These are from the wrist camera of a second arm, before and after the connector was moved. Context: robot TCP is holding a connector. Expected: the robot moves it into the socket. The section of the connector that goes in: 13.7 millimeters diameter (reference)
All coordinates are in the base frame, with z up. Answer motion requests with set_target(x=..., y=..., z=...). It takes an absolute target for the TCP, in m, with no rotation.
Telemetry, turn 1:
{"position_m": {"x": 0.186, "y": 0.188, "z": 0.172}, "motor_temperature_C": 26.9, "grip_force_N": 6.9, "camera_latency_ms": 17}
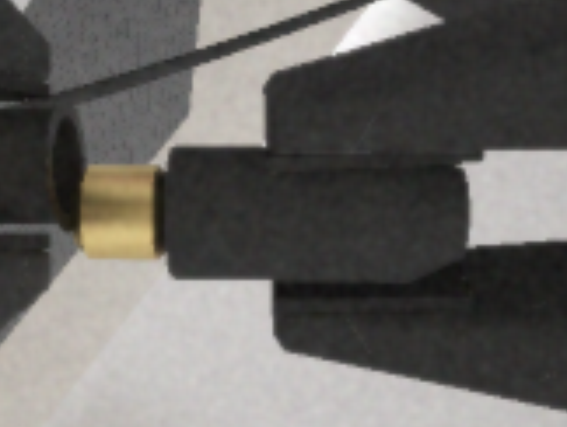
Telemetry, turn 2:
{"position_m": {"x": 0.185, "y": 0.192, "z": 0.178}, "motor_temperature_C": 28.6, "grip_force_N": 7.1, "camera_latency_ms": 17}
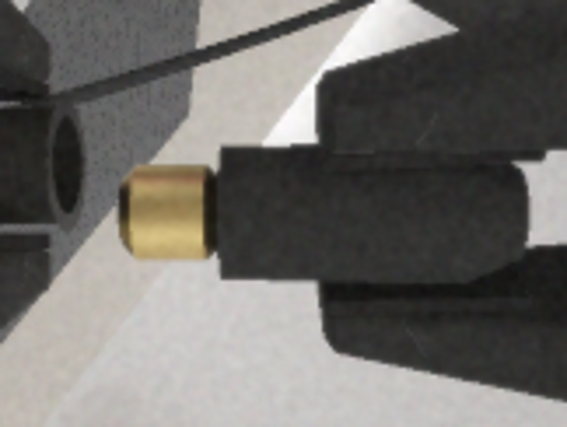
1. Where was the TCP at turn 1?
{"x": 0.186, "y": 0.188, "z": 0.172}
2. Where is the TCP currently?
{"x": 0.185, "y": 0.192, "z": 0.178}
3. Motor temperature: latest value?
28.6 C
